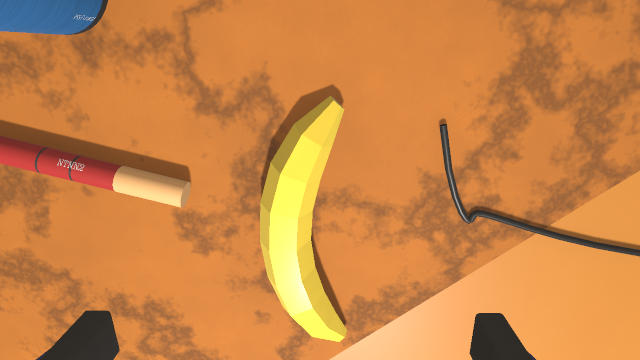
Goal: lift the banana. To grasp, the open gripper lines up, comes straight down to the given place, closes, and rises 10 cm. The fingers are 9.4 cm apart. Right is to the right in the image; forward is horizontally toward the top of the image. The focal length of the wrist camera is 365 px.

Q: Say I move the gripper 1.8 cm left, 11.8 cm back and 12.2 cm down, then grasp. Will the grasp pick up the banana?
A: No

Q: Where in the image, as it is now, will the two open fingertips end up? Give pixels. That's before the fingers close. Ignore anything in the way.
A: (219, 339) and (355, 341)

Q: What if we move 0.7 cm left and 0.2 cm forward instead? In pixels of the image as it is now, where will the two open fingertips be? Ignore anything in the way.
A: (89, 324) and (446, 327)

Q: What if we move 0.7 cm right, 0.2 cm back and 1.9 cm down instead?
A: (173, 292) and (472, 293)

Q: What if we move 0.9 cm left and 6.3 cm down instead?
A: (175, 224) and (394, 224)

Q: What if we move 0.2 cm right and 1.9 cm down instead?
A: (154, 287) and (454, 289)
